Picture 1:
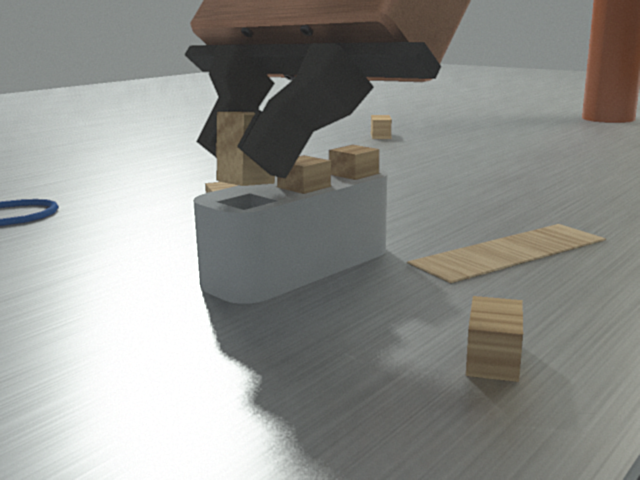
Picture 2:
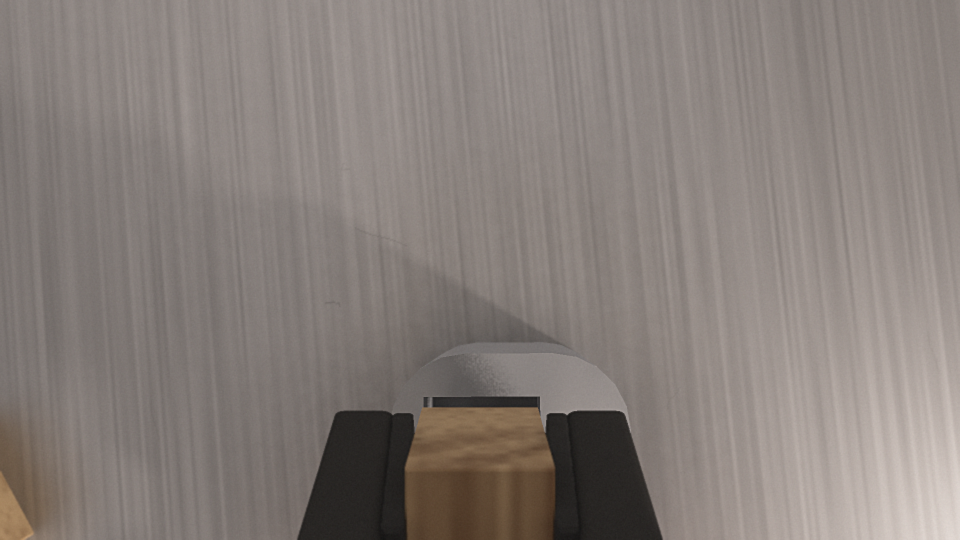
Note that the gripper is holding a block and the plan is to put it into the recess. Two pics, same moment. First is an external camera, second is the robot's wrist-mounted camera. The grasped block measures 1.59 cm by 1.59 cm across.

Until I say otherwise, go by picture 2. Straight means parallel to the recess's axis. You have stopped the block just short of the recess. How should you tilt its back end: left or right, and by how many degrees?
Left, 2.3°

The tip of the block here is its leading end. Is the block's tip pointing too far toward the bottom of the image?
No

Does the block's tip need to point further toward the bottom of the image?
Yes

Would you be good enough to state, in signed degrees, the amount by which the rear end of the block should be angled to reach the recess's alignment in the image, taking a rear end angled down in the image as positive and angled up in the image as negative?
-7.2°
